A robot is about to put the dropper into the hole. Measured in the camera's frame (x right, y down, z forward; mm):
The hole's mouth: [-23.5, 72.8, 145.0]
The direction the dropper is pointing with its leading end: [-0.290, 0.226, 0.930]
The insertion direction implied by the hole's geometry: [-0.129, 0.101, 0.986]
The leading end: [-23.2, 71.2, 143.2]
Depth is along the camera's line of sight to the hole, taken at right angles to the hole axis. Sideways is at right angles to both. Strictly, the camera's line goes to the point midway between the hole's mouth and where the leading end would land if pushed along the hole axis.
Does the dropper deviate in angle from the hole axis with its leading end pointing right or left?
left
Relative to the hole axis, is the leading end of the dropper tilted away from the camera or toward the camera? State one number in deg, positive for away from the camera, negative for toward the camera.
8
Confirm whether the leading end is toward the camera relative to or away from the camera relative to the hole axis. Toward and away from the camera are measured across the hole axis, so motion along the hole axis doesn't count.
toward
